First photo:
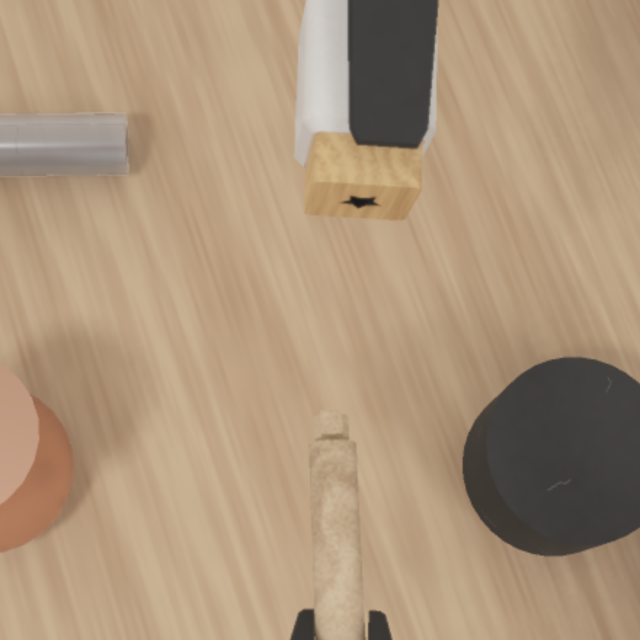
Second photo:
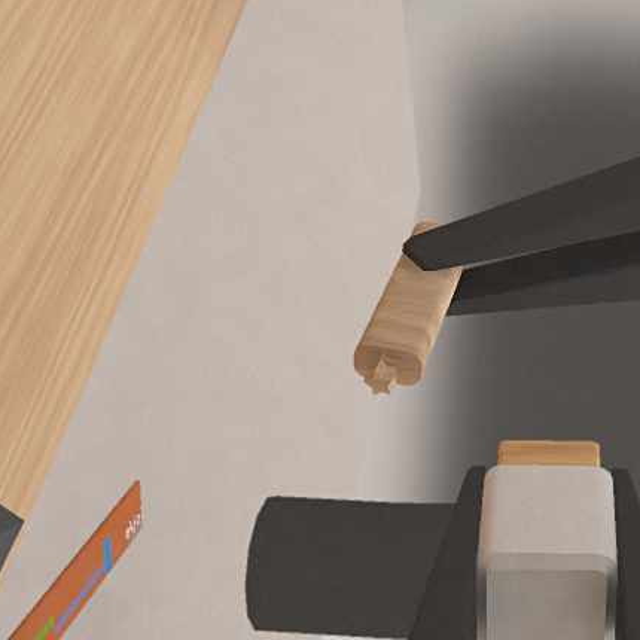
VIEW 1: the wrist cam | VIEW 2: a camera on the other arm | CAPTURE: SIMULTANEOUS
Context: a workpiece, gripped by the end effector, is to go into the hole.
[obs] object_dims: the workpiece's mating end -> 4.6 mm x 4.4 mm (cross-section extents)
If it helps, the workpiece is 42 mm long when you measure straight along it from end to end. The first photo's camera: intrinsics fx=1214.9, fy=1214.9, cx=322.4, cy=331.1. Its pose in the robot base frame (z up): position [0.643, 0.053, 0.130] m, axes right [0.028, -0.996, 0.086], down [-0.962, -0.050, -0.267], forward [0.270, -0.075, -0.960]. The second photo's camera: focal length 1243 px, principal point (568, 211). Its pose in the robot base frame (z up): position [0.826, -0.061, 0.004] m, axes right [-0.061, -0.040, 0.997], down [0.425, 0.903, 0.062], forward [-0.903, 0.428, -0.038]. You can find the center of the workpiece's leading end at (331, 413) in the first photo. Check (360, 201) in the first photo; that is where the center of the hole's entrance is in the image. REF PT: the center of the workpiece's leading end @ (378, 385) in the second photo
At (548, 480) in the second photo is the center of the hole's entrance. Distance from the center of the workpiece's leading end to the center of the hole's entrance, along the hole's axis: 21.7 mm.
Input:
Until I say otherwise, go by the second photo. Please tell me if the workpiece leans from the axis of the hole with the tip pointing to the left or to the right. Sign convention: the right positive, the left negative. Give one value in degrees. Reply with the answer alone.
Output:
-7
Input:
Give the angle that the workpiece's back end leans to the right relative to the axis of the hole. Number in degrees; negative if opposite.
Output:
+7
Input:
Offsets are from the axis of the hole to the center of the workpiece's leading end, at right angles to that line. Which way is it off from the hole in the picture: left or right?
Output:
Left
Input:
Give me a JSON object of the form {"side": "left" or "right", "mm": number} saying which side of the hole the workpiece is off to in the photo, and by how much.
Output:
{"side": "left", "mm": 24.5}
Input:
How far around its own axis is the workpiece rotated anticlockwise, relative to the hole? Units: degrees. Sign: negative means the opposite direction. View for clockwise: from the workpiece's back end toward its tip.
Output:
+7
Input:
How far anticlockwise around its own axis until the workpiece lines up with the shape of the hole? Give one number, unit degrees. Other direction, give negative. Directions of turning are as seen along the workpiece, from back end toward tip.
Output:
-7
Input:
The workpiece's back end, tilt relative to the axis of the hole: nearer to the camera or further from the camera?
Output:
Nearer
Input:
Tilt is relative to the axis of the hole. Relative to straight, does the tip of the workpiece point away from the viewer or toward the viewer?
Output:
away
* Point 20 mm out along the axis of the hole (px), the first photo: (356, 369)
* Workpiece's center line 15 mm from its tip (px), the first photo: (335, 525)
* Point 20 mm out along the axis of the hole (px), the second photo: (550, 393)
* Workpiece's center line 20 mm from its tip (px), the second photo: (411, 309)
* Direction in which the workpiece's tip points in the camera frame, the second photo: [-0.13, 0.47, -0.87]
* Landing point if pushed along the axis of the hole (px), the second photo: (356, 478)
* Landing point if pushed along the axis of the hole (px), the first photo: (336, 257)
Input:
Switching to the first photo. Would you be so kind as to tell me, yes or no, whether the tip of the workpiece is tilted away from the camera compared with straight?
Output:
Yes
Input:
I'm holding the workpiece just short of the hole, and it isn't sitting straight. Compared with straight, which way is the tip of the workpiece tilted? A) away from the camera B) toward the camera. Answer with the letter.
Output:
A
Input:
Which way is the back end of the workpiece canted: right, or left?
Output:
It's canted right.
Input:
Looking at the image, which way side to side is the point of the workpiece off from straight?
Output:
Left
